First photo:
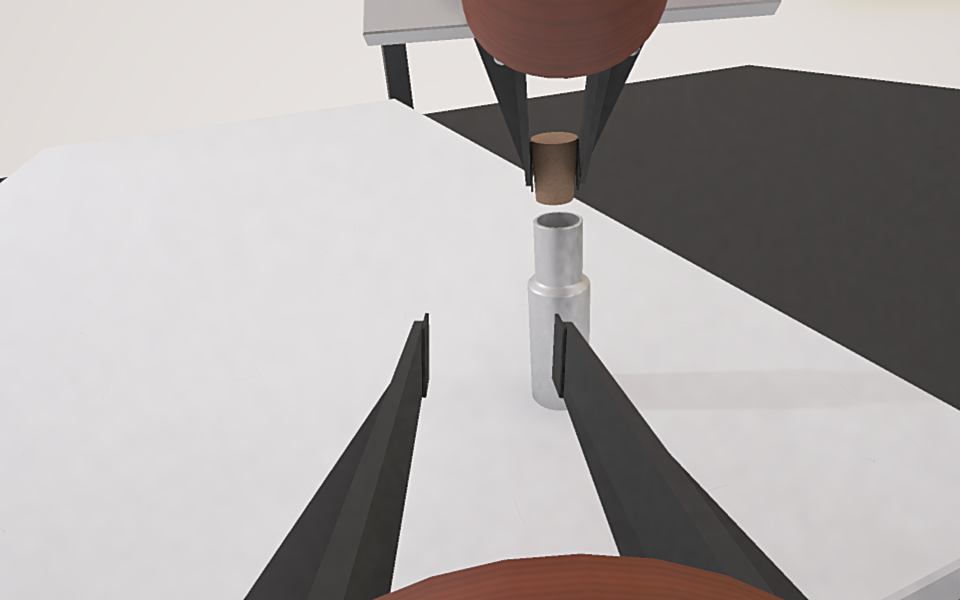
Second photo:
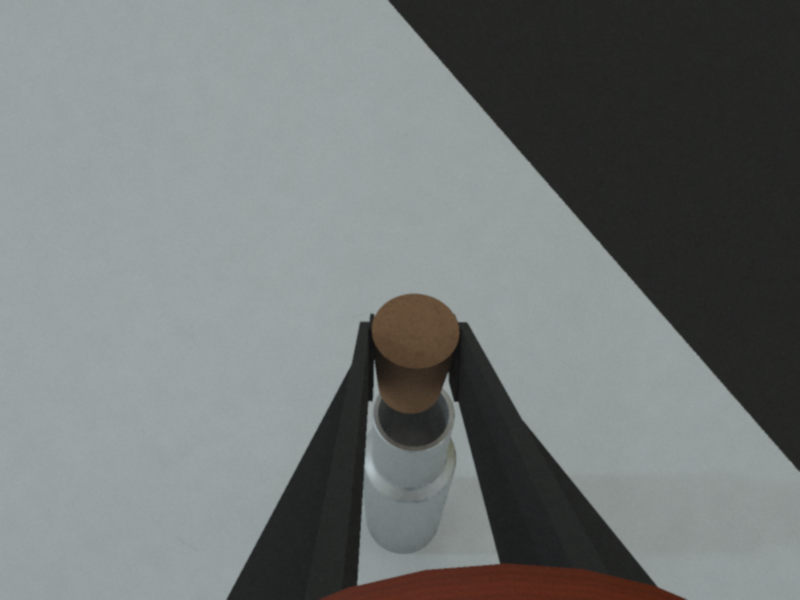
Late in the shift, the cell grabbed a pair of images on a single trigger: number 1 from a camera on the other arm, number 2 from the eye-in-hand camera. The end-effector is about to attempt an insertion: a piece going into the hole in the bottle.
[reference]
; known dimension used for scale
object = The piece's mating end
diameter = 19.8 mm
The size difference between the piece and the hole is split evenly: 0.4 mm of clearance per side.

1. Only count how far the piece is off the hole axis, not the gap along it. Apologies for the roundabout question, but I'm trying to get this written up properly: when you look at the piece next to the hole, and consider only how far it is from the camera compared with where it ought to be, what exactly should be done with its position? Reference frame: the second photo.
Move it closer to the camera

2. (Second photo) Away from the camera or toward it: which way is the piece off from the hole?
away

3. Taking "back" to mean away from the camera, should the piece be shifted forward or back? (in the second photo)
forward

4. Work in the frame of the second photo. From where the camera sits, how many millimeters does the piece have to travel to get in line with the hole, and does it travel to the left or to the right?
1.8 mm, to the right
